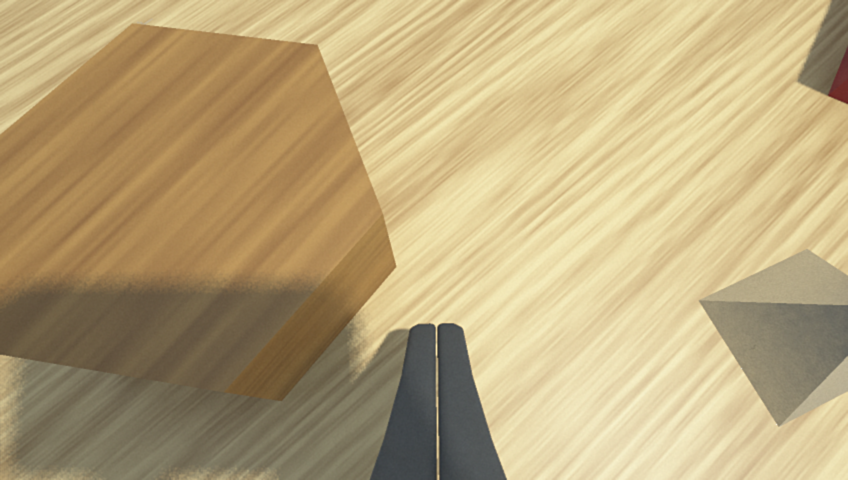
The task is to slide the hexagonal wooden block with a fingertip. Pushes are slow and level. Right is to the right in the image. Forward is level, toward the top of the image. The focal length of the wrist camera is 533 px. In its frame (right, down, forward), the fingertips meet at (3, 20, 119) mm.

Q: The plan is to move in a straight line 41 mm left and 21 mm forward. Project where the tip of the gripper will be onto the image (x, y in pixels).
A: (261, 242)

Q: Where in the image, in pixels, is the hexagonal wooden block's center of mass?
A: (209, 218)

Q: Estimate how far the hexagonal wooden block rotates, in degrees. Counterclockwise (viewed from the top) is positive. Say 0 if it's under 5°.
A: 0
